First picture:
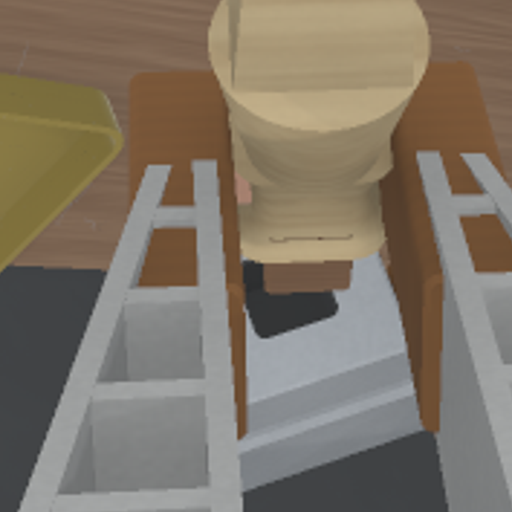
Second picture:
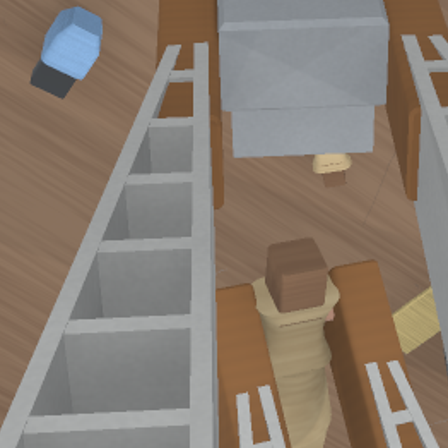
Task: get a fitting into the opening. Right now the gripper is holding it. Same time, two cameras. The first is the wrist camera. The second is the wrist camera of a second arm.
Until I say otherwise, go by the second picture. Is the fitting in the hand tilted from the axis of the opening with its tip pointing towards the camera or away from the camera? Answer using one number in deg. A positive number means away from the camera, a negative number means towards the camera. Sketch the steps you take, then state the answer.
Tip at (298, 256)
30 mm back along its center line: (285, 384)
If it were straight, that would be at (298, 390)
The difference has a component of 5.6 px away from the camera
At about 4.25 px/mm, that's 5.6 / 4.25 = 1.3 mm
Its back end leans asin(1.3 / 30) = 2° that way, so its tip points towards the camera
=> -2
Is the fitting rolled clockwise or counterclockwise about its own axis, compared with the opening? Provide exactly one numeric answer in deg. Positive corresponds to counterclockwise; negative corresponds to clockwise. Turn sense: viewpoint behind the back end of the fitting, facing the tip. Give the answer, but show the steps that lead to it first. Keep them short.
Across its tip, its midline runs from (275, 260) to (320, 252)
Matched to the opening, that would run from (274, 255) to (321, 256)
So it's rolled about 16° clockwise
=> -16
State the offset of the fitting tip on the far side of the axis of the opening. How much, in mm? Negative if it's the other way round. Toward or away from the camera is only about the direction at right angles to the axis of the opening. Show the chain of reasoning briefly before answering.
The second picture: tip at (298, 256), opening at (298, 117)
The first picture: tip at (305, 255), opening at (285, 289)
Let g be the gap along the axis, d the offset away from the second picture's camera, and s the offset to the right in the second picture
s ≈ -0.1 mm
In the second picture it looks 22.4 mm out along the axis: 0.83 g - 0.56 d = 22.4
In the first picture it looks 3.0 mm out along the axis: 0.38 g + 0.88 d - 0.28 s = 3.0
Solving: g = 22.7 mm, d = -6.4 mm
=> -6.4
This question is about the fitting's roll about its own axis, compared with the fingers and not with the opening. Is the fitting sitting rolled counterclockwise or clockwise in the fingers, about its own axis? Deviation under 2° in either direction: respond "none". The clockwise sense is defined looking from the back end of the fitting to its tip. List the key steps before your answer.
Across its tip, its midline runs from (275, 260) to (320, 252)
Square in the fingers, that would run from (275, 260) to (320, 252)
So it's rolled about 0°
=> none
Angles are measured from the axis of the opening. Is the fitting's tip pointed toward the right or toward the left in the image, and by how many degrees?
Toward the right, 5°
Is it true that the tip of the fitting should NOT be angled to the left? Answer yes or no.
no
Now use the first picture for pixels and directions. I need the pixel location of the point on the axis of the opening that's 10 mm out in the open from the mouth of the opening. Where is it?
(282, 251)
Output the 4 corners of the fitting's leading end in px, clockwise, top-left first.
(262, 221), (342, 218), (348, 290), (266, 293)
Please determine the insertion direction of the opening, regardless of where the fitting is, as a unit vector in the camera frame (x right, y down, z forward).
[0.01, 0.43, 0.90]
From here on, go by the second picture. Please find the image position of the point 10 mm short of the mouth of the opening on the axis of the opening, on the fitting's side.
(298, 168)
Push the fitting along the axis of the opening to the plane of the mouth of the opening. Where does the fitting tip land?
(297, 140)
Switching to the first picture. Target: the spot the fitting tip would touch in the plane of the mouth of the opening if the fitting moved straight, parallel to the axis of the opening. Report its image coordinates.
(310, 342)
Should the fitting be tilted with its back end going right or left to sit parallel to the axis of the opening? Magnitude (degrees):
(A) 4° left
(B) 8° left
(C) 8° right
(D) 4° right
A
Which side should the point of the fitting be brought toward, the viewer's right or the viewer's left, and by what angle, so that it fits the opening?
The viewer's right, 4°
